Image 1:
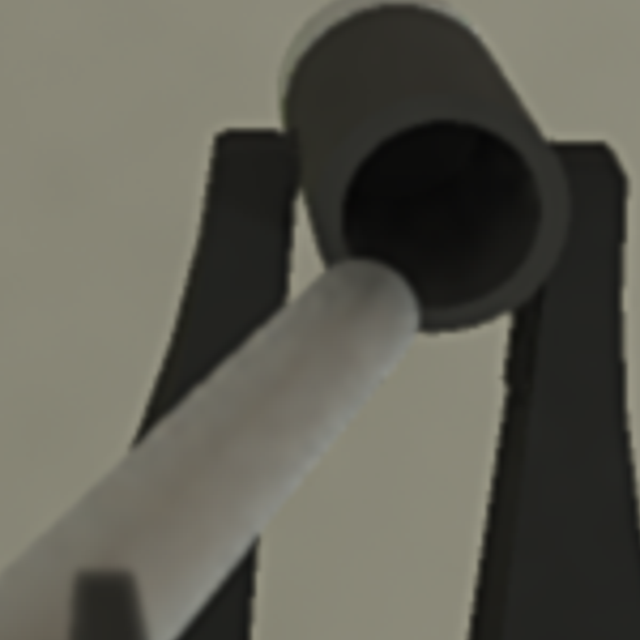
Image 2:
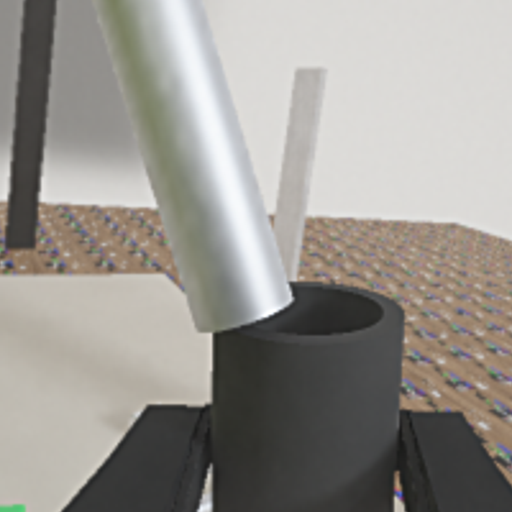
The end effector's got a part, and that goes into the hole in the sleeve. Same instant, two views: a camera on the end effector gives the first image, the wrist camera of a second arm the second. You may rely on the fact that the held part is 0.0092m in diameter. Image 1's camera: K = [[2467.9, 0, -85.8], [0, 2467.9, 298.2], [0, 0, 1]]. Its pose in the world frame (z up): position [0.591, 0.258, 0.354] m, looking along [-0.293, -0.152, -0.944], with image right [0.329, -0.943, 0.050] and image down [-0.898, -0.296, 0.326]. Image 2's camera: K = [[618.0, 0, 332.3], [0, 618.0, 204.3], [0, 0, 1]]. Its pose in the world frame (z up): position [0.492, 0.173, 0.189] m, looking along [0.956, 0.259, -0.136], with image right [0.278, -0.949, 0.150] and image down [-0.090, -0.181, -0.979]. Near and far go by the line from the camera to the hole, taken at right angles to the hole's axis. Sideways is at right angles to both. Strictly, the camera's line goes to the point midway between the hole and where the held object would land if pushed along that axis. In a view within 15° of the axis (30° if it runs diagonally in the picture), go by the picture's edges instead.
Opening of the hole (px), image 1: (440, 215)
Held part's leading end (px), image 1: (360, 316)
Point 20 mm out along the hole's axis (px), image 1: (478, 300)
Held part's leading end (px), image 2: (245, 313)
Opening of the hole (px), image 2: (309, 308)
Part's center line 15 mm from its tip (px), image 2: (196, 156)
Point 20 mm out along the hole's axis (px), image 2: (315, 117)
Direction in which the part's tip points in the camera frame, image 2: [0.28, 0.96, 0.07]
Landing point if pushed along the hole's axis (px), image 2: (244, 334)
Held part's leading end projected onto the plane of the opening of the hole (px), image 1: (357, 308)
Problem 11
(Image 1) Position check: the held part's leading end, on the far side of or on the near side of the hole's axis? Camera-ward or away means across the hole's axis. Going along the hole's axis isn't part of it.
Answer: Far side
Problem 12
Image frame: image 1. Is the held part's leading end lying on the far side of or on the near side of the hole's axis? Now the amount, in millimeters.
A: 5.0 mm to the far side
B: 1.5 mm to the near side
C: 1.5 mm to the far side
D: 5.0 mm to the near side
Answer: A
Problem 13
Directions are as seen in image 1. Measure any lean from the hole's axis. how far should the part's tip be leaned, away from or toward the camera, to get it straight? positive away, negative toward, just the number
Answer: -12.7°
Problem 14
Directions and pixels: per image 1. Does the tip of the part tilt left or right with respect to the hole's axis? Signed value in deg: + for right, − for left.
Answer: 14.6
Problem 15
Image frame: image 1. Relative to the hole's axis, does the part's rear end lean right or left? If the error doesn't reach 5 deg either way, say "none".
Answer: Left
